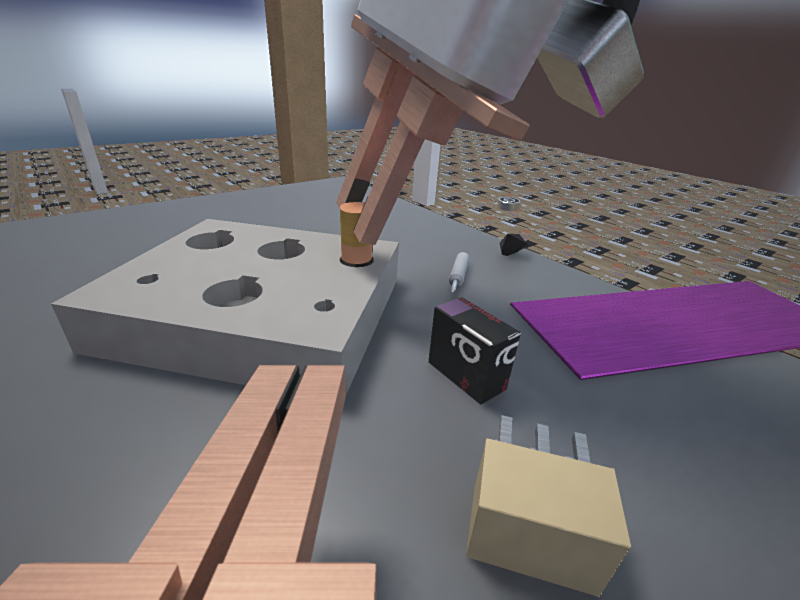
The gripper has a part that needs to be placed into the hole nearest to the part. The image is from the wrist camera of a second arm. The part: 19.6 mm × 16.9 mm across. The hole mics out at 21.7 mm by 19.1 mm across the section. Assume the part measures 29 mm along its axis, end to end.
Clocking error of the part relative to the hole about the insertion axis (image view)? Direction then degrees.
CW 29 deg
